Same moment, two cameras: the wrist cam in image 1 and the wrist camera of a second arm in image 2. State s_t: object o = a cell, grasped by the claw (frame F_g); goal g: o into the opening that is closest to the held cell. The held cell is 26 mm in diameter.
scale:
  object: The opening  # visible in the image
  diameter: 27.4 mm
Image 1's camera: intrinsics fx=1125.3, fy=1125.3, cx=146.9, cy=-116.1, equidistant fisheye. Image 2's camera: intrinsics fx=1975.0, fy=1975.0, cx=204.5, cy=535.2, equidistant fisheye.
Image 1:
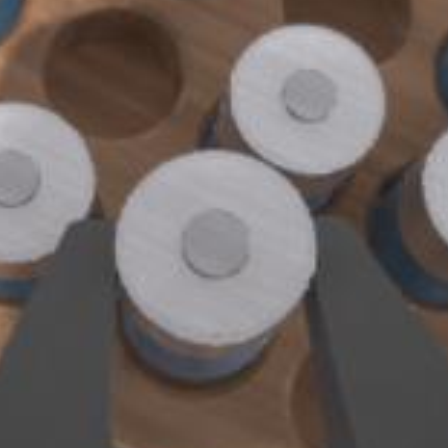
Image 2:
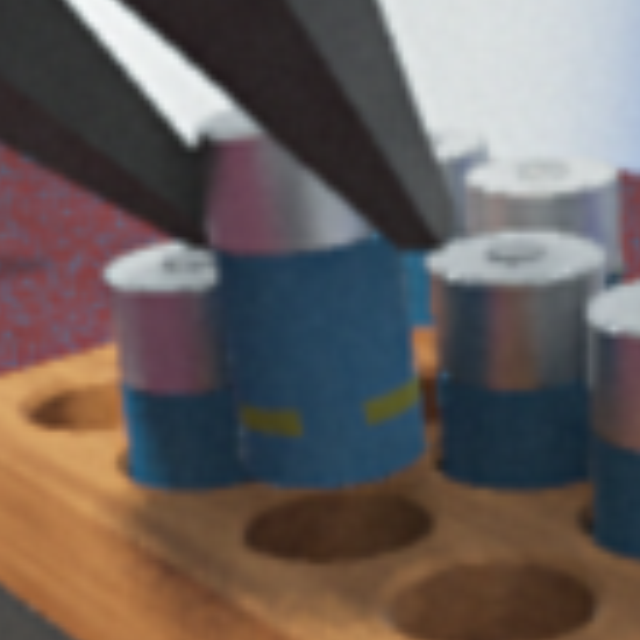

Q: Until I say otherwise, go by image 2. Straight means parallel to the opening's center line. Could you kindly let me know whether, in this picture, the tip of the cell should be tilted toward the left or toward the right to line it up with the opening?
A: The tip should be tilted toward the left.
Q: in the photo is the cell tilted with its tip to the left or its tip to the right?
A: right
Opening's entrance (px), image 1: [192, 316]
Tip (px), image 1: [198, 305]
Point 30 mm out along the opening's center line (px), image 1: [211, 287]
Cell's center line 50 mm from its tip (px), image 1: [215, 245]
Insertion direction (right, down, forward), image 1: [-0.06, 0.50, 0.86]
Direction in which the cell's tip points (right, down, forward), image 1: [0.00, 0.51, 0.86]
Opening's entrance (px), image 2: [338, 517]
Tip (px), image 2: [335, 456]
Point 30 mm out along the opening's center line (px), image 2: [321, 318]
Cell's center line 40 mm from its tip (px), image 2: [297, 182]
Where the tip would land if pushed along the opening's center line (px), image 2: [340, 516]
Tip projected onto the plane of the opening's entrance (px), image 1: [193, 313]
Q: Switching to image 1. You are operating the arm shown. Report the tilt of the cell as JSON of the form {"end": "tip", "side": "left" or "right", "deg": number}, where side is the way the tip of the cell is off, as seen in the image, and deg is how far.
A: {"end": "tip", "side": "right", "deg": 3}
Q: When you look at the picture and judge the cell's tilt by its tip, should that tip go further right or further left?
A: The tip should go further left.
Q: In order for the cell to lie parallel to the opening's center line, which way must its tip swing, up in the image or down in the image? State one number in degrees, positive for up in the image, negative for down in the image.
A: 0
